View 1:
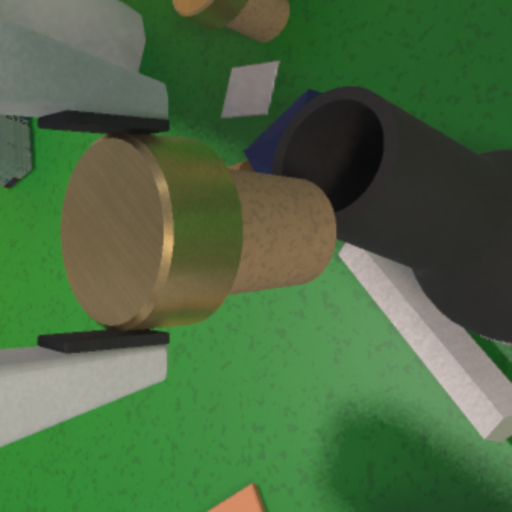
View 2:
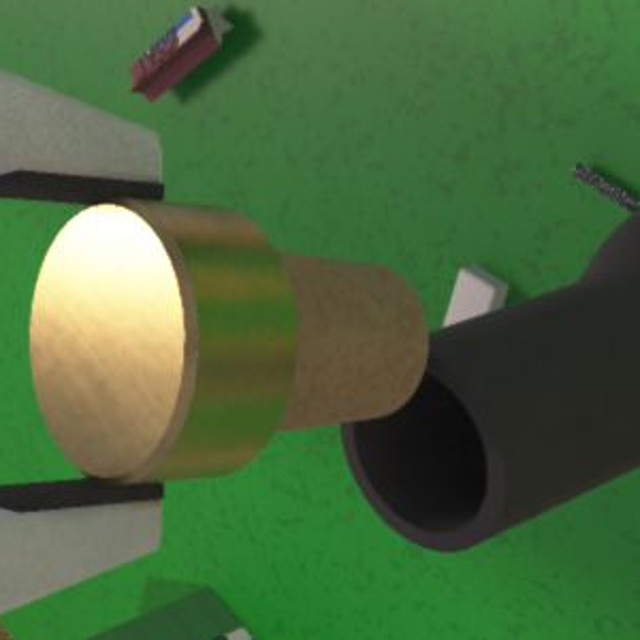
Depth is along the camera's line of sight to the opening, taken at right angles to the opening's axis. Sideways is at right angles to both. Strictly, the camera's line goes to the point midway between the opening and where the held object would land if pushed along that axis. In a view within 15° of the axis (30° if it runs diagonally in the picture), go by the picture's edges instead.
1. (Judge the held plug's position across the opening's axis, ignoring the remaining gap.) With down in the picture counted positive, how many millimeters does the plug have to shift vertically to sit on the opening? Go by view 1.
-15.8 mm
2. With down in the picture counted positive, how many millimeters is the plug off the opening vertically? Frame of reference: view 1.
15.8 mm
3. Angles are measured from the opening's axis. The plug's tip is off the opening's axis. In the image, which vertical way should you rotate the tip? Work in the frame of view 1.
Down
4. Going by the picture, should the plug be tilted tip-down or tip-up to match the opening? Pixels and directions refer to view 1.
tip-down
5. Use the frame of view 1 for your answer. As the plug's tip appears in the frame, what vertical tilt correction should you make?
Tip tilted down
